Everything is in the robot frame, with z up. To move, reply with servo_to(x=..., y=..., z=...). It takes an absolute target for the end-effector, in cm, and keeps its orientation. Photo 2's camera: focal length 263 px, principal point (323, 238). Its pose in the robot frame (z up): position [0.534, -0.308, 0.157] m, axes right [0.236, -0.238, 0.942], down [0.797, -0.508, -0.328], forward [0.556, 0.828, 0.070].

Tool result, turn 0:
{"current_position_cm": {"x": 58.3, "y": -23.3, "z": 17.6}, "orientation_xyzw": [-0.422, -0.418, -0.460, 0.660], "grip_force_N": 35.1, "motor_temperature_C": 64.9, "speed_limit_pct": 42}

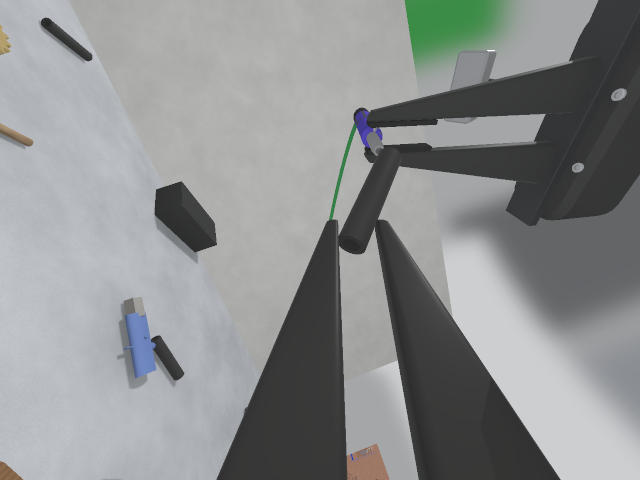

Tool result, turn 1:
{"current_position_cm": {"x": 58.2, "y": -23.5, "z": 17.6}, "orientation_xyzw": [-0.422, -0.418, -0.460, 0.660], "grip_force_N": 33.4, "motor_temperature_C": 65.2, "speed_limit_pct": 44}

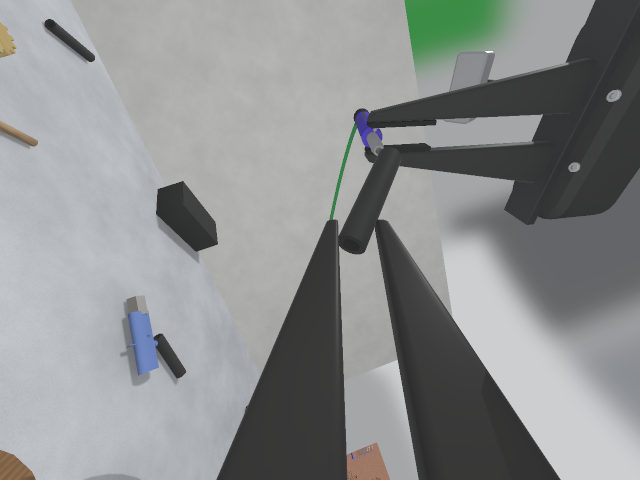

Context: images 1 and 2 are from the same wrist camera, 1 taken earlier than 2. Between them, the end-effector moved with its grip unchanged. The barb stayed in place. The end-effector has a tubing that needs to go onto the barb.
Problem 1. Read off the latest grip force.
33.4 N
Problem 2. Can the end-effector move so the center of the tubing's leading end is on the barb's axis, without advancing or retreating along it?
servo_to(x=58.1, y=-23.4, z=17.3)
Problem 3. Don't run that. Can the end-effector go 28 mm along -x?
servo_to(x=55.4, y=-23.5, z=17.6)
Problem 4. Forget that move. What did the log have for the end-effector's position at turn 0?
{"x": 58.3, "y": -23.3, "z": 17.6}
